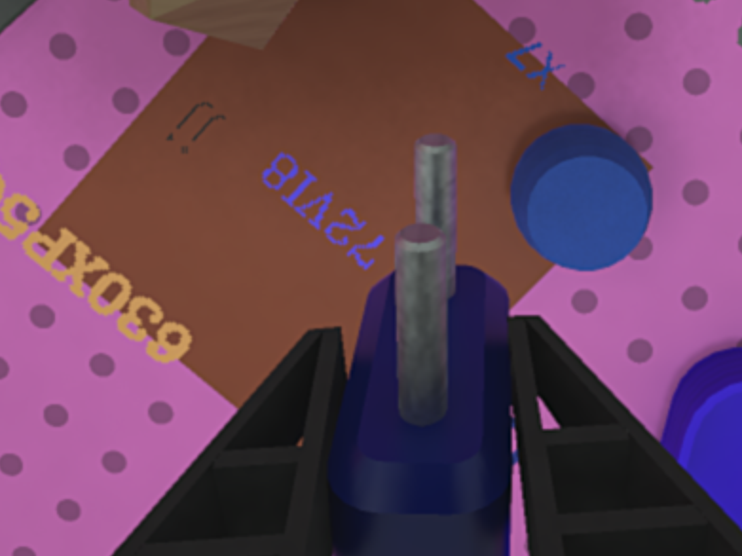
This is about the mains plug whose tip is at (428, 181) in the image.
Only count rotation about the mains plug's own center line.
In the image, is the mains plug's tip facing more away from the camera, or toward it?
toward
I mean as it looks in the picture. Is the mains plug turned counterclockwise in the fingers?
no
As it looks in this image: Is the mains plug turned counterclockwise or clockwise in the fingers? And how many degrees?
4° clockwise
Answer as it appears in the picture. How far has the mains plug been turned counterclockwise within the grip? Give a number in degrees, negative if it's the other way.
-4
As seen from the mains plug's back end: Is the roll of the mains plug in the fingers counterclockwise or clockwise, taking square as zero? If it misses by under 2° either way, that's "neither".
counterclockwise
